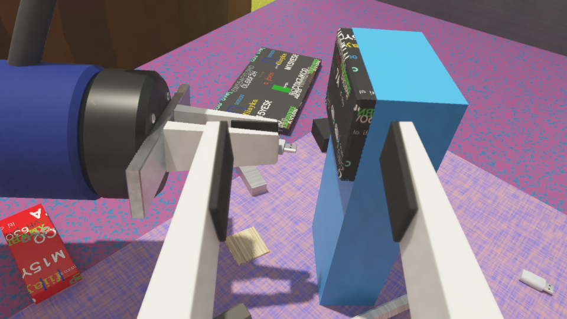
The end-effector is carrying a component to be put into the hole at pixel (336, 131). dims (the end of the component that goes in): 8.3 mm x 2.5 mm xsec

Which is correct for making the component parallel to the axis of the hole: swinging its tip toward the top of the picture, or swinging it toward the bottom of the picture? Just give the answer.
up
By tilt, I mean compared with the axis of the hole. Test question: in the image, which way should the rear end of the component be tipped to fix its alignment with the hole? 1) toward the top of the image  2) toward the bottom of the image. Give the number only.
2
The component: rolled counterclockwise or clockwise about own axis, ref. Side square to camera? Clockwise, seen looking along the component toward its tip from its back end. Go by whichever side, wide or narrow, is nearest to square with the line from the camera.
clockwise
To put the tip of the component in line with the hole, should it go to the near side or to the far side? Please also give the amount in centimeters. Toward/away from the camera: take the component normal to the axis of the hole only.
Hard to tell from this view: somewhere between 1.9 cm to the near side and 0.7 cm to the near side. A closer look or another angle would help.
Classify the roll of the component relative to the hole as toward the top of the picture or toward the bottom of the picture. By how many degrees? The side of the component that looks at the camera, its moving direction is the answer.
Unclear from this view: somewhere between 41° up and 9° up. A closer look or another angle would help.
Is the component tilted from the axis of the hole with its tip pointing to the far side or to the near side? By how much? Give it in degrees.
7° to the near side
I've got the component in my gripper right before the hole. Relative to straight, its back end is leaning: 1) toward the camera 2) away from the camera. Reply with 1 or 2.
2
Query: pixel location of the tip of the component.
[296, 149]
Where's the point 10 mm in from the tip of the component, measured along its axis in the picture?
[278, 146]
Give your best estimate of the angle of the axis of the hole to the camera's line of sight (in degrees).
79
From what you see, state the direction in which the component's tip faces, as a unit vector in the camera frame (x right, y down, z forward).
[0.99, 0.14, -0.04]
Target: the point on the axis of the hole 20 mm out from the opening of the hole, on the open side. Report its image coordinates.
[300, 129]
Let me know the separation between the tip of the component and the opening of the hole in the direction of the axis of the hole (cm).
2.1
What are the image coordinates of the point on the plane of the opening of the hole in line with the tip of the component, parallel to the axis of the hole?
[332, 150]
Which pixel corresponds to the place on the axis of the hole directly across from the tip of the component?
[299, 129]
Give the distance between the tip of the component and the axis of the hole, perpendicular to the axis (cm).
1.4
